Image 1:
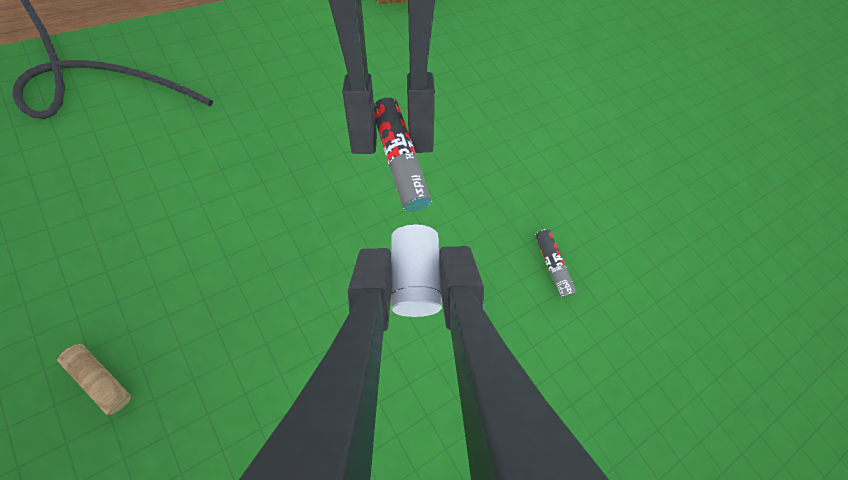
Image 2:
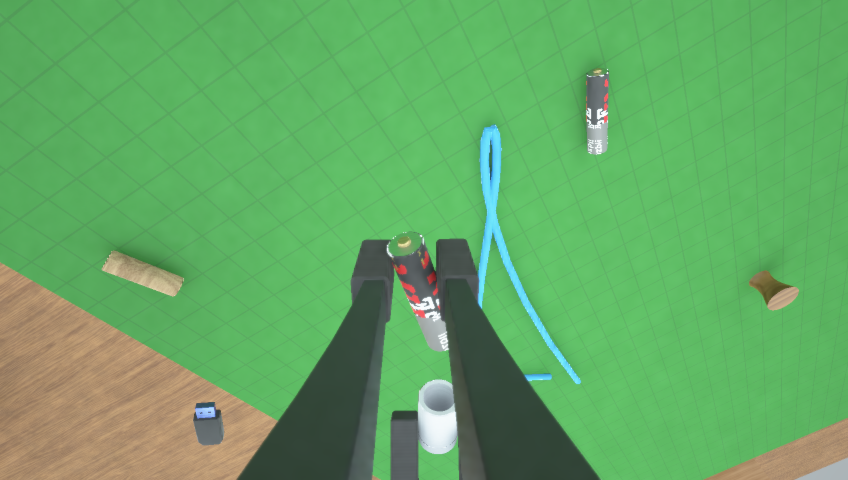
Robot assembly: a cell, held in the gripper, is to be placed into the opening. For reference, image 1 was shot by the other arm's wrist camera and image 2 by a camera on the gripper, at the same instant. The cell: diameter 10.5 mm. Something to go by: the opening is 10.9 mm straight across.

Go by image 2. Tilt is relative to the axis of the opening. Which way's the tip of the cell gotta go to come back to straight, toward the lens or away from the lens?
Toward
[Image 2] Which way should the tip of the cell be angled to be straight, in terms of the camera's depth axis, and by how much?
Toward the camera, 6°
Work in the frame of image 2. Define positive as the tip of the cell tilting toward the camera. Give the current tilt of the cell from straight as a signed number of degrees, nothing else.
-6
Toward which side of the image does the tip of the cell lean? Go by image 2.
Right
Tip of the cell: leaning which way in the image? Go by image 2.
Right
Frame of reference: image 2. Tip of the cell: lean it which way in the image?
Left
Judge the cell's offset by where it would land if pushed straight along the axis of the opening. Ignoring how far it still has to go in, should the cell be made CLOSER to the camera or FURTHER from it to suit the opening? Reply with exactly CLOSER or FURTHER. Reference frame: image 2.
CLOSER
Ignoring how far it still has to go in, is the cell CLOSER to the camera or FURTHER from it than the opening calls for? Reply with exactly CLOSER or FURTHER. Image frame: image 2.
FURTHER
